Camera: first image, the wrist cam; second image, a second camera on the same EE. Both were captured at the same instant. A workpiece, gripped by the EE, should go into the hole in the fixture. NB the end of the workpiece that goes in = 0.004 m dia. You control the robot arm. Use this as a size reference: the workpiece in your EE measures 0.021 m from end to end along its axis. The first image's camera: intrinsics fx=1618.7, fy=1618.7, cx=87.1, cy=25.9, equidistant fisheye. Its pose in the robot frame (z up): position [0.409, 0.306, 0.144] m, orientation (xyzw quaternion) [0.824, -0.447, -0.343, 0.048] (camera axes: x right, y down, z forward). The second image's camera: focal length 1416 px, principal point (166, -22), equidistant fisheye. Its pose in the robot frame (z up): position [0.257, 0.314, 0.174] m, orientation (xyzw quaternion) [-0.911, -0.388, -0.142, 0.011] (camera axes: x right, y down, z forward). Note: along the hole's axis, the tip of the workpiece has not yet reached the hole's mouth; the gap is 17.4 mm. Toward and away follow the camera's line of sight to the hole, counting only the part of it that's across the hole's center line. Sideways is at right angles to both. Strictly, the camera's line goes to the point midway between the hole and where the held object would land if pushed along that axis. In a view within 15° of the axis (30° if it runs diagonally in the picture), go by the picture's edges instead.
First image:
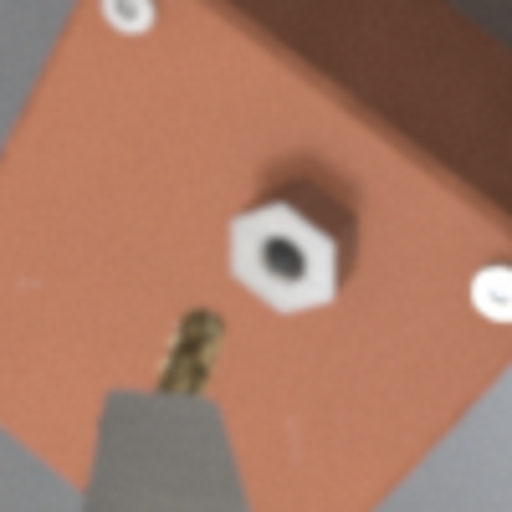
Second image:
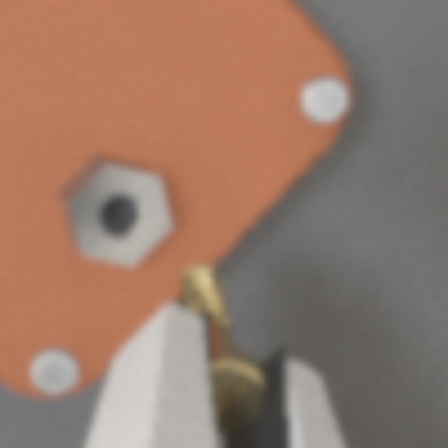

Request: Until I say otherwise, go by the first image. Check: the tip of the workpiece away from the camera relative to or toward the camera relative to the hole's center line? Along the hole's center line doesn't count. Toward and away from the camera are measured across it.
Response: toward
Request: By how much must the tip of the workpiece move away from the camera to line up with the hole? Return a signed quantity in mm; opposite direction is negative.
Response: 4.2
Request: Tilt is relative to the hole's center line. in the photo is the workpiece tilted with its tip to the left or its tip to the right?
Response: left
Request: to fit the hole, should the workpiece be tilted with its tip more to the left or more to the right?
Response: right
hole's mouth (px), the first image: (282, 259)
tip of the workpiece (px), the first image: (203, 323)
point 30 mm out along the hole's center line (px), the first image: (117, 445)
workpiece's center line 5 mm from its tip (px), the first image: (188, 365)
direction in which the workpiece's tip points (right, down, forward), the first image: [0.29, -0.53, 0.80]
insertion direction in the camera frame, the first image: [0.52, -0.39, 0.76]
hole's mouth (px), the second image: (120, 216)
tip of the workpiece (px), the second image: (200, 281)
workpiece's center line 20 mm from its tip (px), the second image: (221, 392)
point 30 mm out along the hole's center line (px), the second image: (201, 300)
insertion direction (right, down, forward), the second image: [-0.27, -0.09, 0.96]
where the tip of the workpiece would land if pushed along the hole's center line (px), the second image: (154, 234)
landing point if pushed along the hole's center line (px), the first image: (293, 223)
